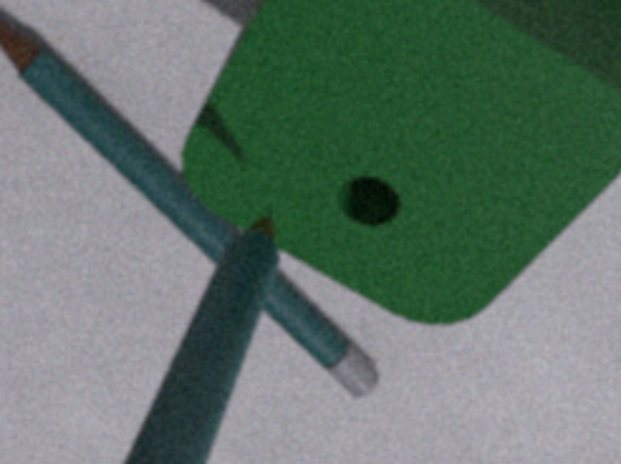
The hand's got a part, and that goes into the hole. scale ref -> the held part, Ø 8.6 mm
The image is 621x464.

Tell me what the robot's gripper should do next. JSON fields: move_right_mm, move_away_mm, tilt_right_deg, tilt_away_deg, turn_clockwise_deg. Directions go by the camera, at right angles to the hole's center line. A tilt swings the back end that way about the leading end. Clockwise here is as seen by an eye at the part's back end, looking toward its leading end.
{"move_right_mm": 14.2, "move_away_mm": -3.0, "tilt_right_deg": -1, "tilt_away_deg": 19, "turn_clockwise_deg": 0}

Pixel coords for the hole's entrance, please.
(369, 201)

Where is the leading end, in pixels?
(270, 212)

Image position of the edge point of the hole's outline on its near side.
(379, 178)

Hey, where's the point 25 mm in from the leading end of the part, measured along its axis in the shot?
(244, 275)

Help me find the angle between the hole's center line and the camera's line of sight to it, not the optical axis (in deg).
39.8

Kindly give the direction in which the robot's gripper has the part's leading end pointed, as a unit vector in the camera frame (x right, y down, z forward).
[0.21, -0.48, 0.85]

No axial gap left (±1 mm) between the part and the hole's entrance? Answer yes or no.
No

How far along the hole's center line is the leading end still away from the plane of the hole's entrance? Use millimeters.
7.2 mm

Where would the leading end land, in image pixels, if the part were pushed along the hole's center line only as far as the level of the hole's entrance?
(281, 184)

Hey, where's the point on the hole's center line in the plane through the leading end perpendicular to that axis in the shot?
(359, 229)

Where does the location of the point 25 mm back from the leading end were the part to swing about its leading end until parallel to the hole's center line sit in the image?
(226, 317)

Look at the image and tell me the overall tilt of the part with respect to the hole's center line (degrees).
19.0

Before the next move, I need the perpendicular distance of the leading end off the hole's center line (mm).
14.5
